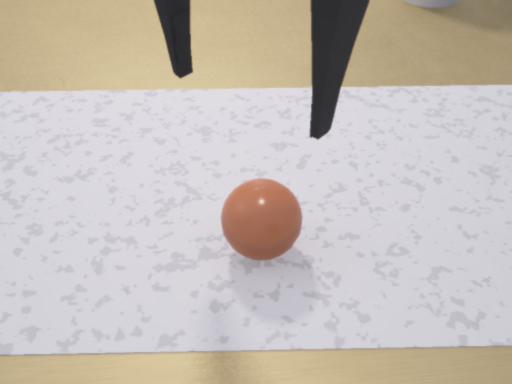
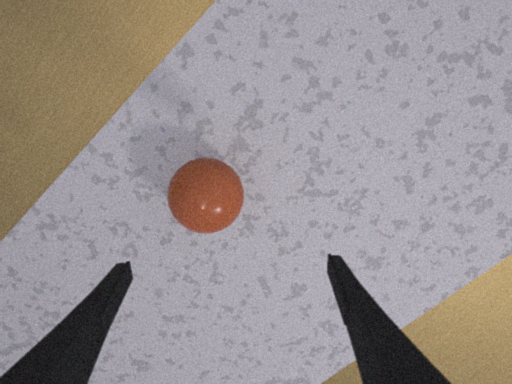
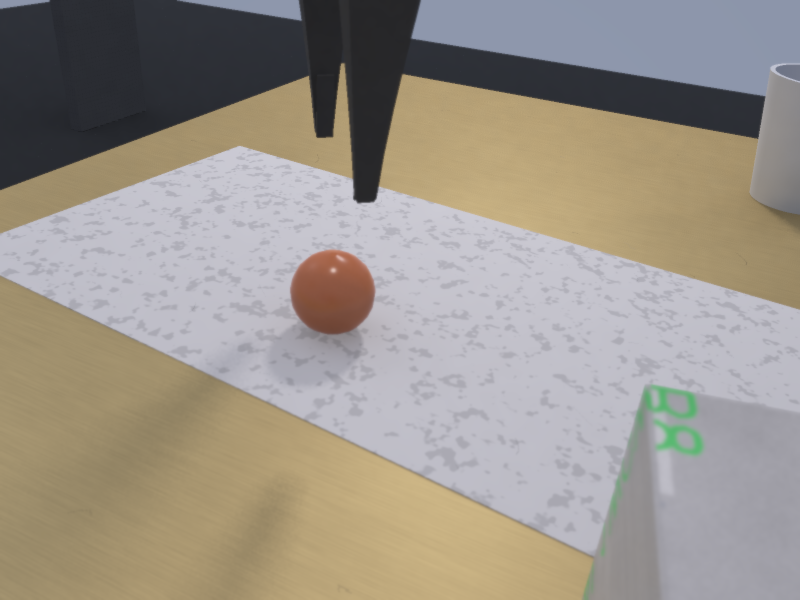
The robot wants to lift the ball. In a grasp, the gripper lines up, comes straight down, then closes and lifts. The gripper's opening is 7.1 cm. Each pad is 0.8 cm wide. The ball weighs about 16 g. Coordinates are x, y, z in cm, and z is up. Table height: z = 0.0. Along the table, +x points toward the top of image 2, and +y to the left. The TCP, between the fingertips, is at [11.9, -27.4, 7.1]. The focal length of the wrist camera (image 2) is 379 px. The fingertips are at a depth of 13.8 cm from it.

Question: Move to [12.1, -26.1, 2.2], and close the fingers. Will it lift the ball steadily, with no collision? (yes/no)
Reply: yes

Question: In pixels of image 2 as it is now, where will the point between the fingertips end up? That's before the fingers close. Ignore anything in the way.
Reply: [207, 205]

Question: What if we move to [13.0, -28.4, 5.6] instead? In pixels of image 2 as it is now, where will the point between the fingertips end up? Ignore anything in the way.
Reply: [256, 219]

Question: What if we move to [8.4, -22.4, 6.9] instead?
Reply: [107, 338]

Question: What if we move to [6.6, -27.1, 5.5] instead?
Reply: [228, 345]

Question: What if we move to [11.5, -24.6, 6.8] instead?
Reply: [155, 272]
